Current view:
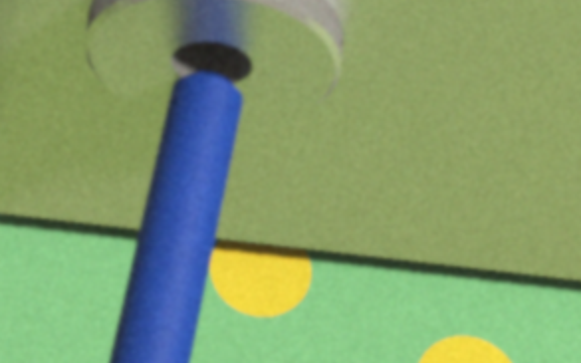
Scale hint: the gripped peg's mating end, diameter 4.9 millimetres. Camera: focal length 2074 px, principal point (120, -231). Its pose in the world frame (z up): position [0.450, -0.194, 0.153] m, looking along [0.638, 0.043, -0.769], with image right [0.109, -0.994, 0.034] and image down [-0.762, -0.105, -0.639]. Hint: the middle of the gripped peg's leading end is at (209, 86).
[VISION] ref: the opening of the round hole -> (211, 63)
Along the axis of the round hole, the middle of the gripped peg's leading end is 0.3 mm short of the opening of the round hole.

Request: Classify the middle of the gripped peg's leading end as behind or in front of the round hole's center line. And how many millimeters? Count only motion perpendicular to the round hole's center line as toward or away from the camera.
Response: behind, 2.4 mm
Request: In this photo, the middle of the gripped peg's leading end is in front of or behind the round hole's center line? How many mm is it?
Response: behind, 2.4 mm
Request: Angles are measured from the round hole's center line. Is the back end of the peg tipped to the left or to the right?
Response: left
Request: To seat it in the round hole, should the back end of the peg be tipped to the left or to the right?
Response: right
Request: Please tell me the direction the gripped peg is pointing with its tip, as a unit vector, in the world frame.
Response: [0.99, -0.10, 0.01]
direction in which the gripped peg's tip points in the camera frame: [0.21, -0.75, 0.63]
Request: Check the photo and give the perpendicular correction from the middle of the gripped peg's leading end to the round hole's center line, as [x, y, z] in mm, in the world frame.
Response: [0.0, 0.0, 2.4]
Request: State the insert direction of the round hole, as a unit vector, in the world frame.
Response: [1.00, 0.00, 0.00]
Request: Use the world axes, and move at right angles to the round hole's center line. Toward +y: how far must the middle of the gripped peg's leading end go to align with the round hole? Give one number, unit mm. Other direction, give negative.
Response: 0.0
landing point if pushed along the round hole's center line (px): (209, 82)
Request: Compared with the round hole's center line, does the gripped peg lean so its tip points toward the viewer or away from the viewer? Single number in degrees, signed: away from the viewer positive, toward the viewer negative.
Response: -0.2
